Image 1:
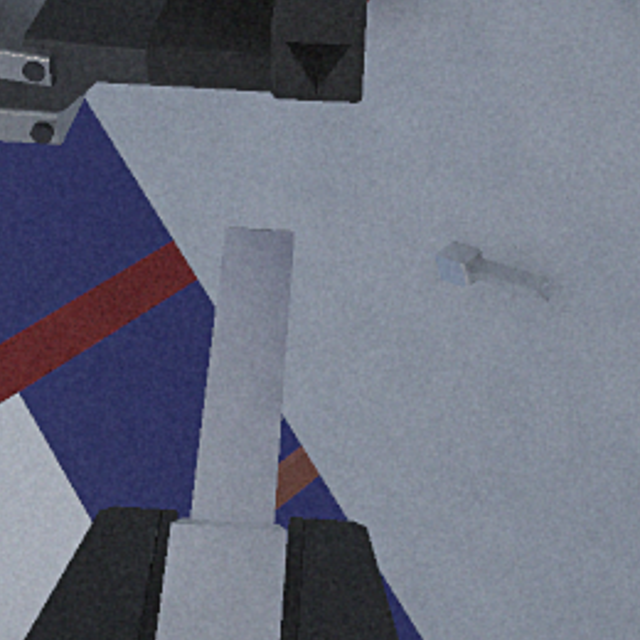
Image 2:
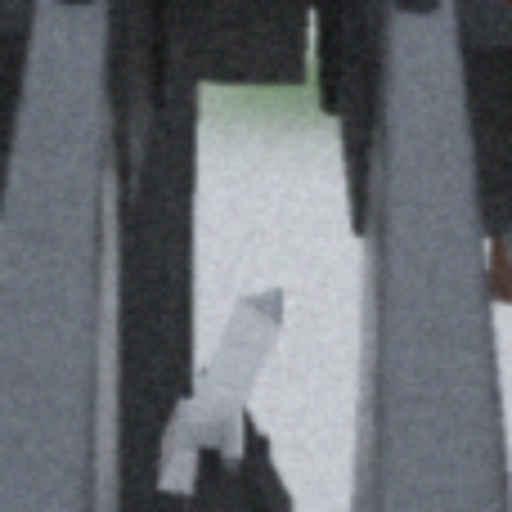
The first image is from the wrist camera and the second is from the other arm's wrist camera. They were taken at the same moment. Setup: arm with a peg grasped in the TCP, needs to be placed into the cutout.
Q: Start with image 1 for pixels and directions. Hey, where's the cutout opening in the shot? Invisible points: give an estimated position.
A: (317, 60)
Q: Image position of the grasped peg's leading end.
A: (260, 238)
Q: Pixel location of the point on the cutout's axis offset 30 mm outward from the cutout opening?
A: (309, 174)
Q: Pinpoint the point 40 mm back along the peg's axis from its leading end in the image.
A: (230, 552)
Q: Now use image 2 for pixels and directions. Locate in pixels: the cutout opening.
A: (245, 54)
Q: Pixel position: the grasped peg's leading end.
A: (268, 301)
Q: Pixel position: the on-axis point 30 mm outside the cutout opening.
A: (241, 198)
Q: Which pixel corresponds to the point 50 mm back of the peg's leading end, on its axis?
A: (197, 455)
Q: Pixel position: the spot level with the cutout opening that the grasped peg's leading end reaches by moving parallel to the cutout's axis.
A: (278, 78)
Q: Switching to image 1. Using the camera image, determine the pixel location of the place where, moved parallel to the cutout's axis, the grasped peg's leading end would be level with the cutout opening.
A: (285, 35)
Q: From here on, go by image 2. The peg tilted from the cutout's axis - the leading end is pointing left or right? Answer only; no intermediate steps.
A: Right
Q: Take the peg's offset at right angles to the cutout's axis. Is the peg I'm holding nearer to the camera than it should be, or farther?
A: It's nearer than it should be.
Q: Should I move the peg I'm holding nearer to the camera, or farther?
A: I should move it farther.
